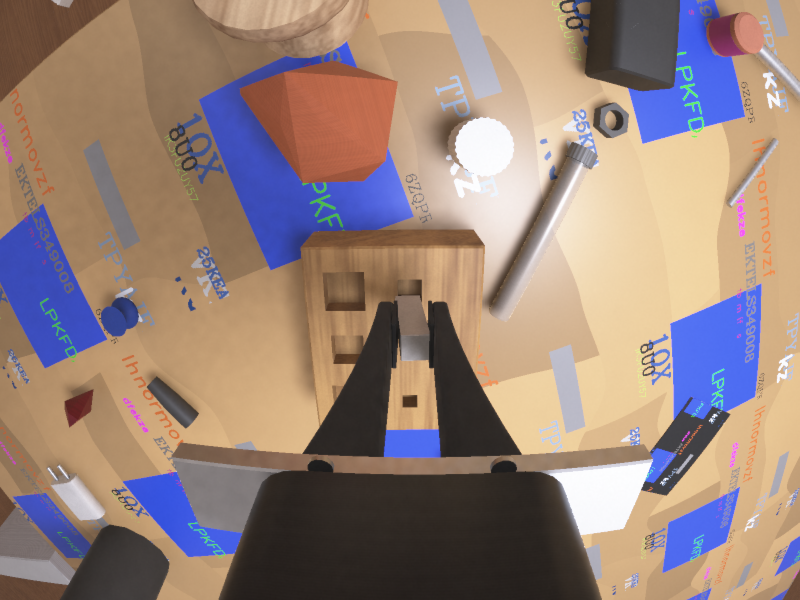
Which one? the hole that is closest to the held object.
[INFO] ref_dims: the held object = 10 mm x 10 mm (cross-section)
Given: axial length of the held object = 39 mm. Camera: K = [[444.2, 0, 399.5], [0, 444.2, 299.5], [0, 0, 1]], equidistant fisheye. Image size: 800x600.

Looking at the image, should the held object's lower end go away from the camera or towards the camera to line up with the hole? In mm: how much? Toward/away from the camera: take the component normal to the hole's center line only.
towards, 3 mm
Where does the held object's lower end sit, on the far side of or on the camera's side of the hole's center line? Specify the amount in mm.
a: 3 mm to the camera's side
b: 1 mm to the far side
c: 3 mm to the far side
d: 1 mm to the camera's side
c
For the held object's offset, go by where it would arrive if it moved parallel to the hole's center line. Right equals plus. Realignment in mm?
1 mm
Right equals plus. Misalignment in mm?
-1 mm
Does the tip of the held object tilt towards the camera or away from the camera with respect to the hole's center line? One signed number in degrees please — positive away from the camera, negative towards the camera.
0.5
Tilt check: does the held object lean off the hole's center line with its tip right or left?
left
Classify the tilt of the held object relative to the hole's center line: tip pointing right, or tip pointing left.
left
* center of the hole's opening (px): [409, 291]
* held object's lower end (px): [407, 306]
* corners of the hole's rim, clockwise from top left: [397, 279], [422, 279], [421, 302], [397, 302]
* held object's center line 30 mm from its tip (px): [413, 337]
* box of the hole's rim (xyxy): [397, 279, 422, 302]
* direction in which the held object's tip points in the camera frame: [-0.05, -0.35, 0.93]
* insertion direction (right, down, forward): [0.00, -0.36, 0.93]
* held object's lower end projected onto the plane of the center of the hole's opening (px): [407, 297]
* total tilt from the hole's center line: 3.4°
